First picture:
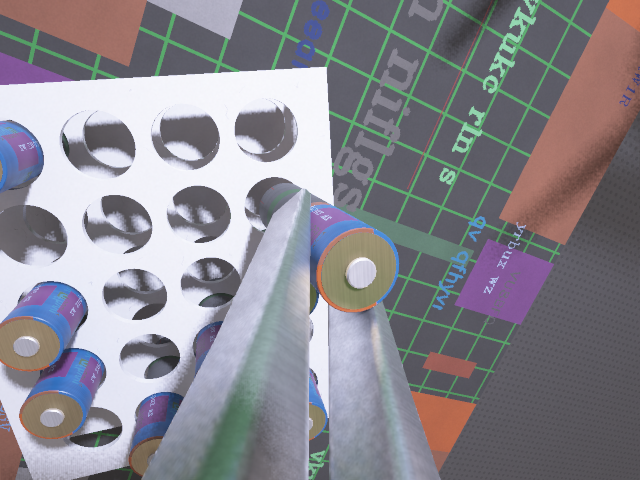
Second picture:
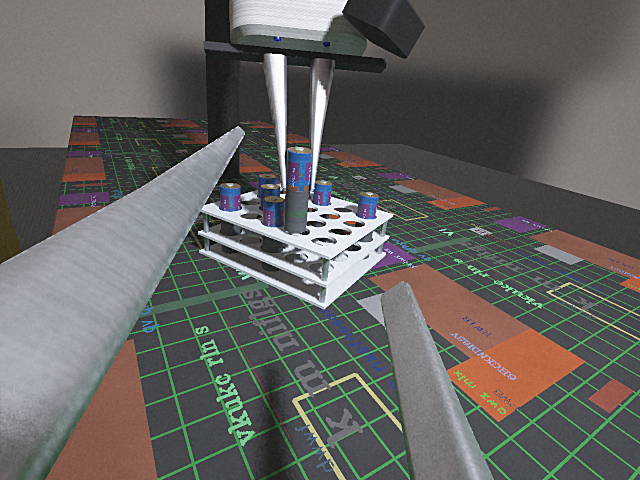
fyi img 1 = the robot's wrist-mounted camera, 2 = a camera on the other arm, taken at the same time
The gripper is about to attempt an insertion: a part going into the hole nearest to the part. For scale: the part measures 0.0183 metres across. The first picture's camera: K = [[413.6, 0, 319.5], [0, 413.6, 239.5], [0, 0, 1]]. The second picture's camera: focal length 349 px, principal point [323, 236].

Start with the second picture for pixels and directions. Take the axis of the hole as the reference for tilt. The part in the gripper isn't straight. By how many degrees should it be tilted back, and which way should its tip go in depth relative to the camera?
5.0°, tip toward the camera
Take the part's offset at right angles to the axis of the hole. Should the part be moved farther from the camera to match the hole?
Yes
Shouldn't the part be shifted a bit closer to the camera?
No
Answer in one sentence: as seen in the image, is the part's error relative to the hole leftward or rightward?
Its error is leftward.
